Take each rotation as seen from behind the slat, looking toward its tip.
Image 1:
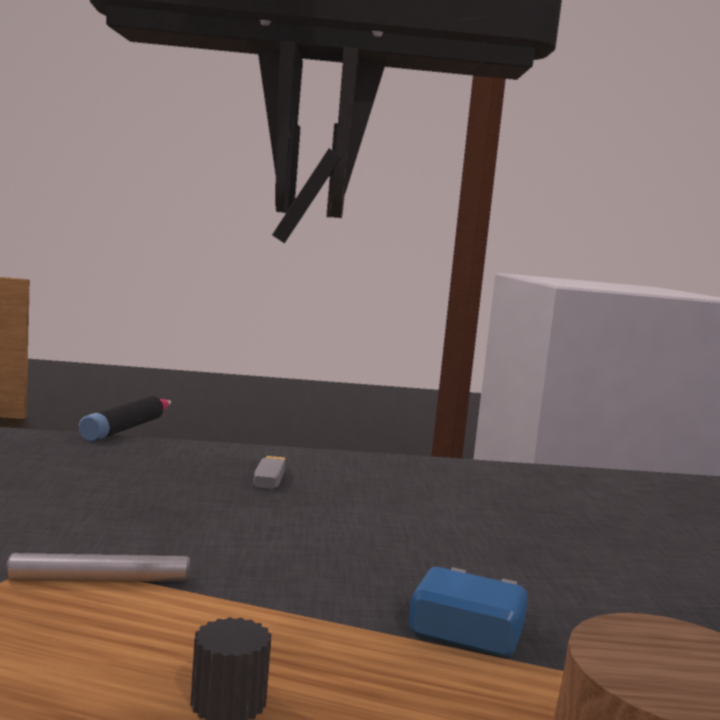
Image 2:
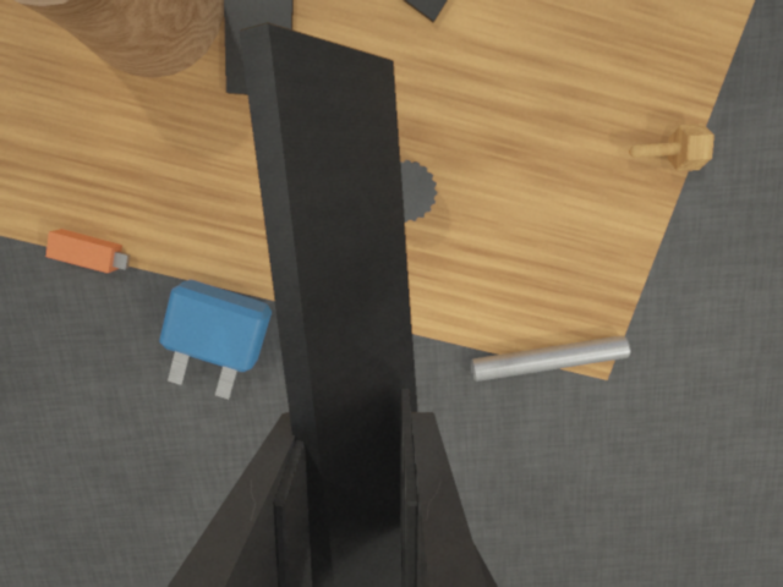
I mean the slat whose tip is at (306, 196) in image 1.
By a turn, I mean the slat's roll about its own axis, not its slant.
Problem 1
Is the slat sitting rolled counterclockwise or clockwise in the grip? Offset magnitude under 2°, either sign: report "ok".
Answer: counterclockwise
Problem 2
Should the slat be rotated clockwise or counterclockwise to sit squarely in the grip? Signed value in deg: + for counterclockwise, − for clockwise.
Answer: -29.0
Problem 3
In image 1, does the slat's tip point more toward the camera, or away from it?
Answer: toward
